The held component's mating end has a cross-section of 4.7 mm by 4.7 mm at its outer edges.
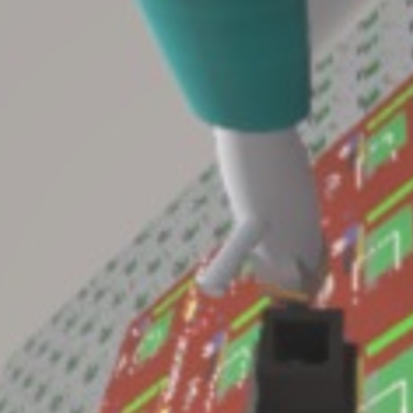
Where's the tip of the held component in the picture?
(300, 298)

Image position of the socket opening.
(301, 340)

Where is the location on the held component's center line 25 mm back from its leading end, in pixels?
(232, 45)

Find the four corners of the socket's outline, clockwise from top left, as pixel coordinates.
(275, 318), (329, 319), (328, 362), (271, 361)

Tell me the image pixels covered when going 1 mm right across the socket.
10.9

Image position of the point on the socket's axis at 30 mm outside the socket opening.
(285, 38)

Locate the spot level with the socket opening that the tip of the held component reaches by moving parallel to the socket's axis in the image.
(302, 323)

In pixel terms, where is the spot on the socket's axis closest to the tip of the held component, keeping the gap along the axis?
(300, 316)

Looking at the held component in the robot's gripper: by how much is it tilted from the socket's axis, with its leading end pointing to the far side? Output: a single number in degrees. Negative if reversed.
-1

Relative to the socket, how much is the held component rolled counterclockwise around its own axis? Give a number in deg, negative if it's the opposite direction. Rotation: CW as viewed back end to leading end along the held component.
-23

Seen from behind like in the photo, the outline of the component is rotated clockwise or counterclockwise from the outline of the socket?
clockwise

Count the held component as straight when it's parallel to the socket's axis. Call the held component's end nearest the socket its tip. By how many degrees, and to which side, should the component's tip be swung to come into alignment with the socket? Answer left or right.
8 degrees, left

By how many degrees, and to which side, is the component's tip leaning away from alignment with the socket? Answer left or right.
8 degrees, right

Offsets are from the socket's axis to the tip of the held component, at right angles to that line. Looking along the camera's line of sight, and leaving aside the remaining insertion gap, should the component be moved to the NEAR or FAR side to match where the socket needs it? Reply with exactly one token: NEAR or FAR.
NEAR

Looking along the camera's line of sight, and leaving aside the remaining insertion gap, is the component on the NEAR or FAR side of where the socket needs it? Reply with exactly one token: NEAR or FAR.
FAR
